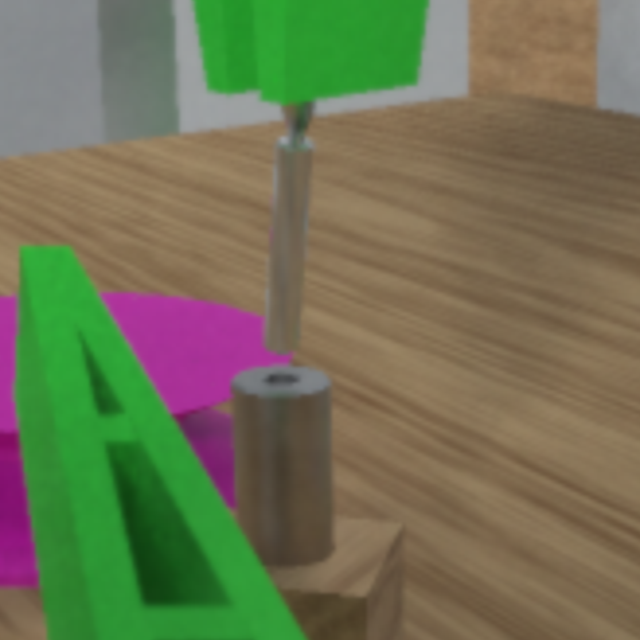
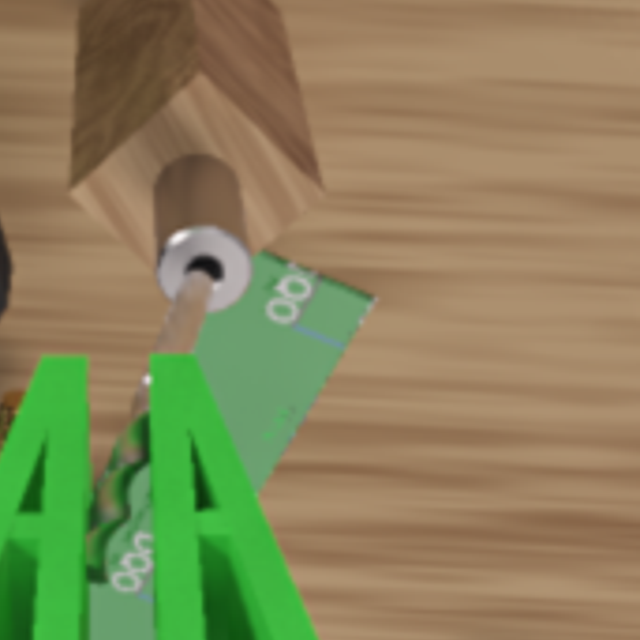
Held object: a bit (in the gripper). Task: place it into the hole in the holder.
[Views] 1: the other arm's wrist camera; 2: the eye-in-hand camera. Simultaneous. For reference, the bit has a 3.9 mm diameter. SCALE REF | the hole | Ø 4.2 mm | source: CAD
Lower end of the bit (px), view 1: (280, 348)
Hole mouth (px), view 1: (280, 378)
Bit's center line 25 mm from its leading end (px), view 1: (295, 136)
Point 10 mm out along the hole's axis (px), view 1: (277, 291)
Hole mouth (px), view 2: (204, 272)
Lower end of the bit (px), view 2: (198, 285)
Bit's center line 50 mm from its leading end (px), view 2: (99, 541)
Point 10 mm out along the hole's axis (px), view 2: (208, 316)
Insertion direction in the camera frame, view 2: [0.00, -0.52, 0.85]
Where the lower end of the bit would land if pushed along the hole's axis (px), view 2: (196, 269)
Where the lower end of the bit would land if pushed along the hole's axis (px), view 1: (281, 380)
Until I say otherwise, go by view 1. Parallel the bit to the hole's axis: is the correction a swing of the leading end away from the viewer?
No
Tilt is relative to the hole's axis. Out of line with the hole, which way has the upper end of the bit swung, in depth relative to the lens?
Toward the lens
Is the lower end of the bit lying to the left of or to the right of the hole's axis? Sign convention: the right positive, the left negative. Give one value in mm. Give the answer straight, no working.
0.1
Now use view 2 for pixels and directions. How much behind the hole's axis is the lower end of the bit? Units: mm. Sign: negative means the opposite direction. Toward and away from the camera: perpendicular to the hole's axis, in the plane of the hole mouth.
-0.5
